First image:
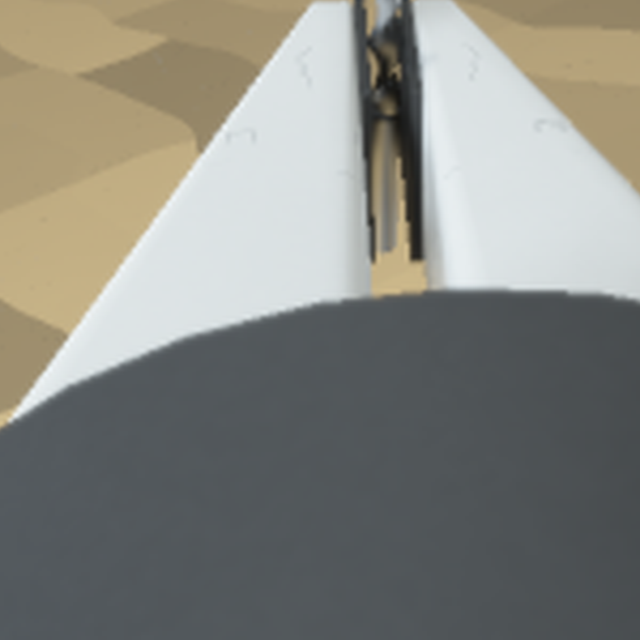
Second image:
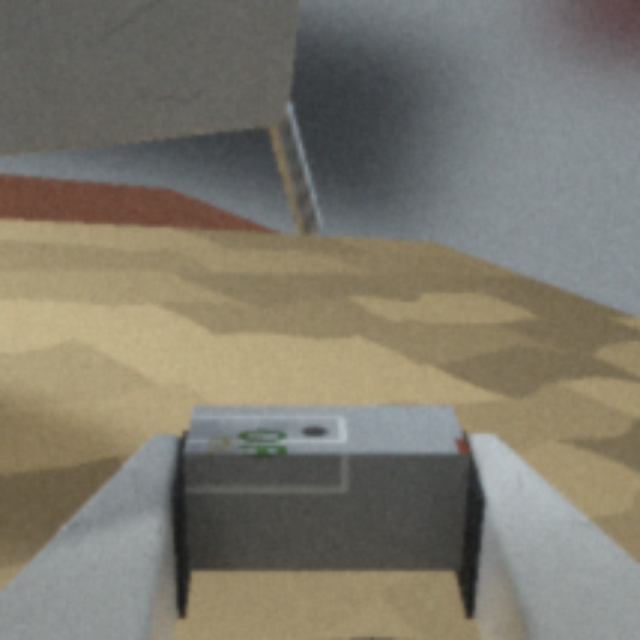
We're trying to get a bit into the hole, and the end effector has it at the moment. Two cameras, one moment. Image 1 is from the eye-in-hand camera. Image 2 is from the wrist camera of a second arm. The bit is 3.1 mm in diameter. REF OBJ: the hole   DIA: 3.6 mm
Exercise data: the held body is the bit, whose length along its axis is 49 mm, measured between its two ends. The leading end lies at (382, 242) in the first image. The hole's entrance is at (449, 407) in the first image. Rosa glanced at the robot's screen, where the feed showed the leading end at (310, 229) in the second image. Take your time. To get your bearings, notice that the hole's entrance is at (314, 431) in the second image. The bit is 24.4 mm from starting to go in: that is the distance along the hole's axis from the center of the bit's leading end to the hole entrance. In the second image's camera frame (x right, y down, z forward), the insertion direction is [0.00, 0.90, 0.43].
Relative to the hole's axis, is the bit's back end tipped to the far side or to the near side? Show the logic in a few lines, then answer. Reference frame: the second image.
If it were straight, the bit would be seen about 78° from end-on
It's seen about 63° from end-on
Its back end leans 78 - 63 = 15° to the near side, so its leading end points to the far side
So: near side
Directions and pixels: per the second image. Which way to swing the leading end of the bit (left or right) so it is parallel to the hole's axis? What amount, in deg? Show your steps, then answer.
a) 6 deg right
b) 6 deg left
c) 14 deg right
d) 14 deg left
Leading end at (310, 229)
10 mm back along its center line: (288, 151)
If it were straight, that would be at (311, 141)
The difference has a component of 21.9 px left
At about 8.88 px/mm, that's 21.9 / 8.88 = 2.5 mm
Its back end leans asin(2.5 / 10) = 14° that way, so its leading end points right
So: d
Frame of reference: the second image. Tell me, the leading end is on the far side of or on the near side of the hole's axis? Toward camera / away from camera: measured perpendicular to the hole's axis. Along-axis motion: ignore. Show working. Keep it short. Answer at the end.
The second image: leading end at (310, 229), hole at (314, 431)
The first image: leading end at (382, 242), hole at (449, 407)
Let g be the gap along the axis, d the offset away from the second image's camera, and s the offset to the right in the second image
s ≈ -0.9 mm
In the second image it looks 23.6 mm out along the axis: 0.93 g + 0.37 d = 23.6
In the first image it looks -2.6 mm across the axis (right is positive): -0.93 d + 0.38 s = -2.6
Solving: g = 24.4 mm, d = 2.4 mm
So: far side
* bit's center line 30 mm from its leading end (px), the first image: (384, 51)
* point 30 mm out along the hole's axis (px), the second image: (318, 184)
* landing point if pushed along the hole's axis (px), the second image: (308, 424)
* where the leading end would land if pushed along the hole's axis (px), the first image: (426, 412)
